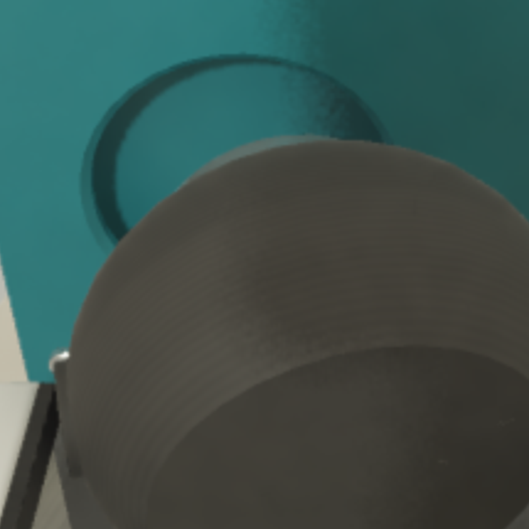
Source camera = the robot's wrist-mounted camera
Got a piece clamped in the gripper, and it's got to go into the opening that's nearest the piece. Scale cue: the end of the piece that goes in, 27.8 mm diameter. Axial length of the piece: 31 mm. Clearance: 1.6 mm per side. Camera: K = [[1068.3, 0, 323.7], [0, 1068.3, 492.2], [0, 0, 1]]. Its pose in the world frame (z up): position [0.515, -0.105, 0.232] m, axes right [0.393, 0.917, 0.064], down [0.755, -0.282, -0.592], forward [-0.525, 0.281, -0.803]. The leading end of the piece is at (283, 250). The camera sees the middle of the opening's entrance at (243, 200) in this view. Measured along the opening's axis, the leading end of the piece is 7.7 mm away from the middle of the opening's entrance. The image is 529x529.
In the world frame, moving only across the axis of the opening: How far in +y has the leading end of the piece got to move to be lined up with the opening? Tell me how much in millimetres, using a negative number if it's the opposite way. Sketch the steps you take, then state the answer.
Move right ≈ -3.8 mm, along [0.33, 0.94, 0.06]
Move away from the camera ≈ -0.1 mm, along [0.02, 0.06, -1.00]
y: -3.8 × 0.94 + -0.1 × 0.06 = -3.6 mm
Answer: -3.6
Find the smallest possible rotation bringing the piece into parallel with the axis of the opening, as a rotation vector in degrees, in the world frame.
[0, 0, -9]
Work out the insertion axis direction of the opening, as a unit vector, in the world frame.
[-0.94, 0.33, 0.00]
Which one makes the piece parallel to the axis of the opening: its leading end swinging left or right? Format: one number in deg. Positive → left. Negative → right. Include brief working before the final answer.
Leading end at (283, 250)
30 mm back along its center line: (354, 488)
If it were straight, that would be at (300, 494)
The difference has a component of 54.0 px right
At about 12.06 px/mm, that's 54.0 / 12.06 = 4.5 mm
Its back end leans asin(4.5 / 30) = 9° that way, so its leading end points left
Answer: -9
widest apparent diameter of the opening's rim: 302 px
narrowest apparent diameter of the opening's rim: 245 px
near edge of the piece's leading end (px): (280, 135)
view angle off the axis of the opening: 38°
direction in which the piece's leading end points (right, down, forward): [-0.22, -0.79, 0.57]
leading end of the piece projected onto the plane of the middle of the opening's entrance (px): (280, 200)
